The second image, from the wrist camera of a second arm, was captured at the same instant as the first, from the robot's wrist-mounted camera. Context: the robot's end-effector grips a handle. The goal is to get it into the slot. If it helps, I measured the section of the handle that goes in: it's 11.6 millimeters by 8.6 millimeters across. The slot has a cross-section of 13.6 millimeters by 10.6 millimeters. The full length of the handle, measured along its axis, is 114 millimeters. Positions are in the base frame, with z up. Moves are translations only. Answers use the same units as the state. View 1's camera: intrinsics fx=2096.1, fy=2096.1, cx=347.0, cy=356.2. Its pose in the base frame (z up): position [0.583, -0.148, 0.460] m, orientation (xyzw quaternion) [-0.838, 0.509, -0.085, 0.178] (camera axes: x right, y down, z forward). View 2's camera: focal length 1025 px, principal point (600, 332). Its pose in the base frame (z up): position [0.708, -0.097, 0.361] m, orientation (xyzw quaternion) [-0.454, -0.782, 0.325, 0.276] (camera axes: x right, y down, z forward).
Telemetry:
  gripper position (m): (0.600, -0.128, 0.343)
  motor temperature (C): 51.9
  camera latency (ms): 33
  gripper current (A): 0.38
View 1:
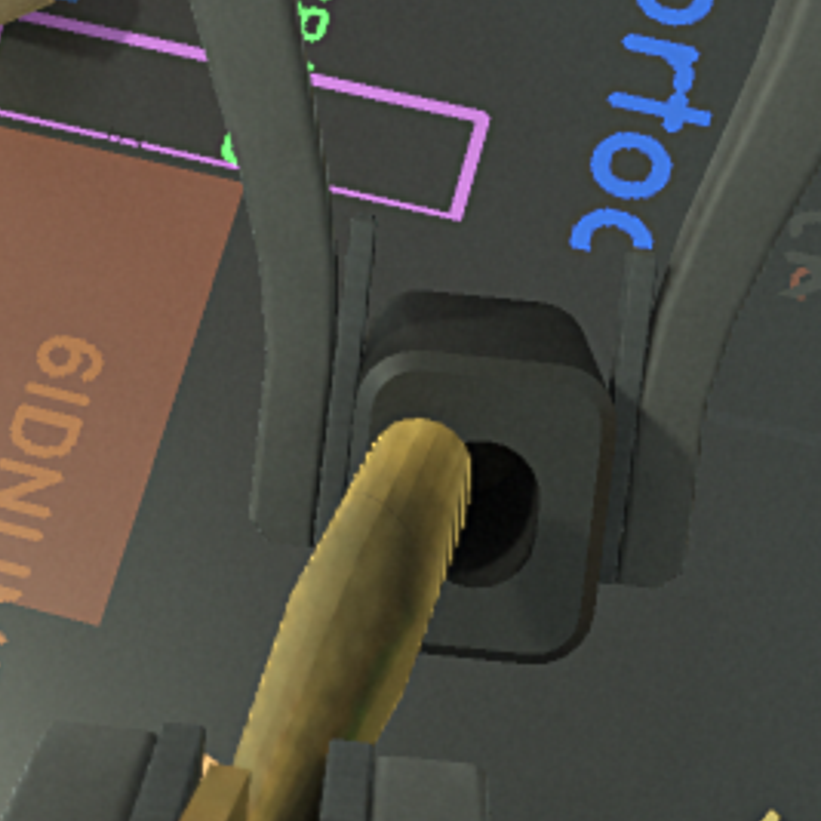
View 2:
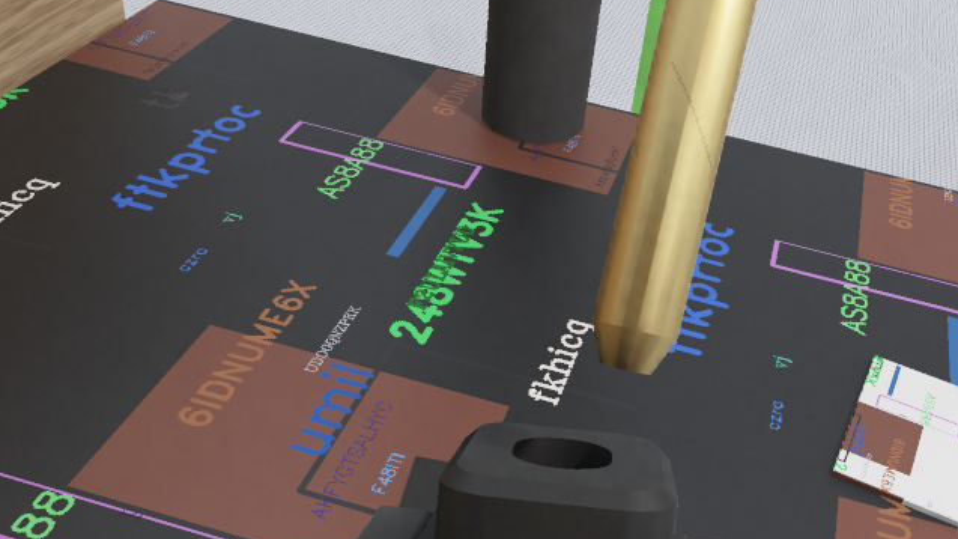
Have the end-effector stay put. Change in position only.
(0.000, 0.000, 0.000)
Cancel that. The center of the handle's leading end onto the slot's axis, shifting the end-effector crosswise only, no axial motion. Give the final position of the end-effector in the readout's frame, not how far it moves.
(0.597, -0.135, 0.339)
